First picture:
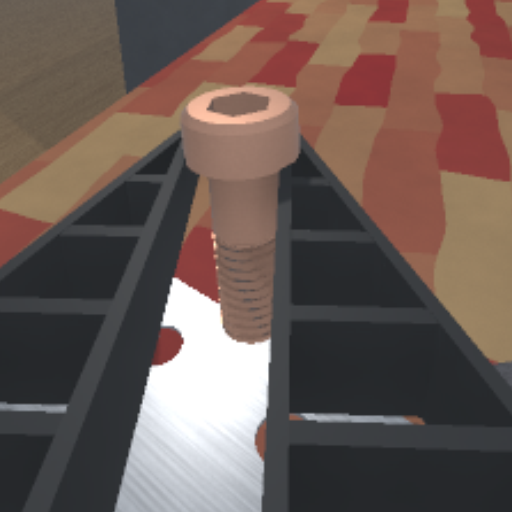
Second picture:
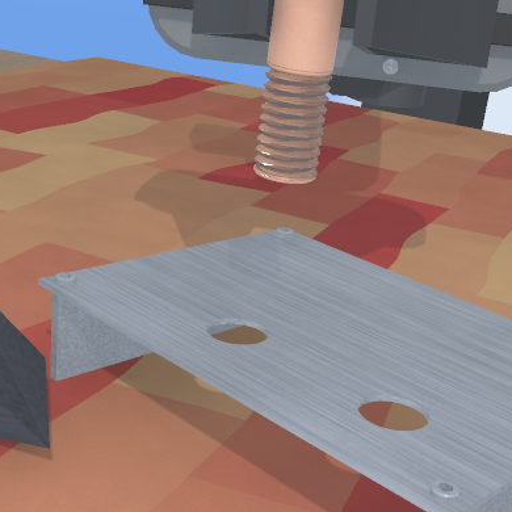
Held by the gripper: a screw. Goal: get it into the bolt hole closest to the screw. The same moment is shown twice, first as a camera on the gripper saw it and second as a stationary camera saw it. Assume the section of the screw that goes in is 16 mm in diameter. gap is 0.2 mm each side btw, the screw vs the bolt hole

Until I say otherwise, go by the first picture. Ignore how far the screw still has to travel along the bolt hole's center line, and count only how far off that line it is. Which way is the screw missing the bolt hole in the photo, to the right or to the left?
It's missing it to the left.
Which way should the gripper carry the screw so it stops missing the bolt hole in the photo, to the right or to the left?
It should carry it to the right.
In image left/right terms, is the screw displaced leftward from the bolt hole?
Yes
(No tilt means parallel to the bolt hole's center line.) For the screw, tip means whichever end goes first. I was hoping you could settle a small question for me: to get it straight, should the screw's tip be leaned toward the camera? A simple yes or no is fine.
No
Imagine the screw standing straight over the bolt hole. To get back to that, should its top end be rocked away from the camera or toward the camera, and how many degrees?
Toward the camera, 3 degrees.
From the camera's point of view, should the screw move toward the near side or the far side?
Toward the far side.
